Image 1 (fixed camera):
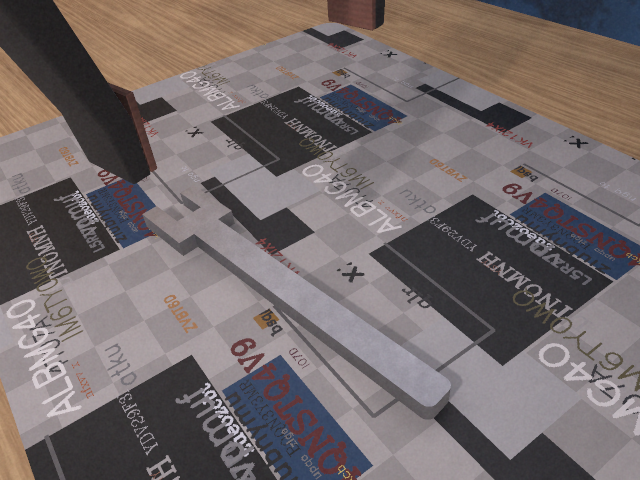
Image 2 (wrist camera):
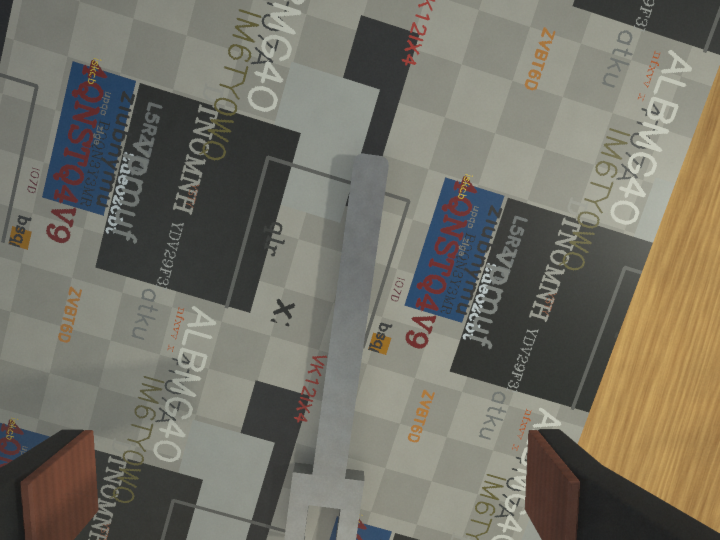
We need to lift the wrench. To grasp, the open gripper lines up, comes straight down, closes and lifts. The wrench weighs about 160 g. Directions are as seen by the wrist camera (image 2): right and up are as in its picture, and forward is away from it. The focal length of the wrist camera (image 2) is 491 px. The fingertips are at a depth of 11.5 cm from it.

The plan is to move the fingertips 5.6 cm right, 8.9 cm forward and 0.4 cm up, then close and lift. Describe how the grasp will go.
A finger hits the wrench on the way in.

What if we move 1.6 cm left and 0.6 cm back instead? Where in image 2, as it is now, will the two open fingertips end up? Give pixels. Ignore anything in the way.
(12, 480) and (463, 479)

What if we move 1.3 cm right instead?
(154, 470) and (582, 469)
